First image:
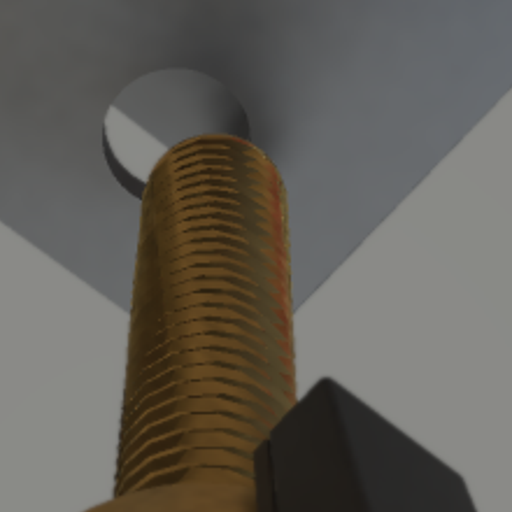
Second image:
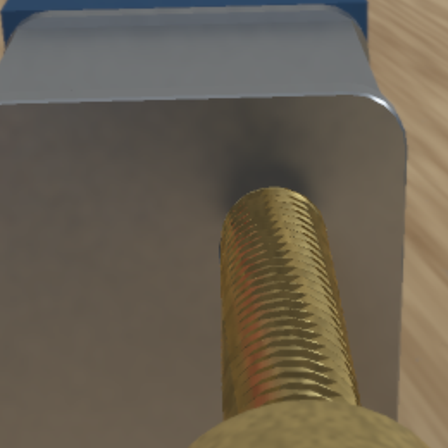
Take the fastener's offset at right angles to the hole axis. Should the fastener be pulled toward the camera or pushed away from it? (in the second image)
pushed

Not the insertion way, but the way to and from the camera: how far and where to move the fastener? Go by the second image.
6 mm farther from the camera
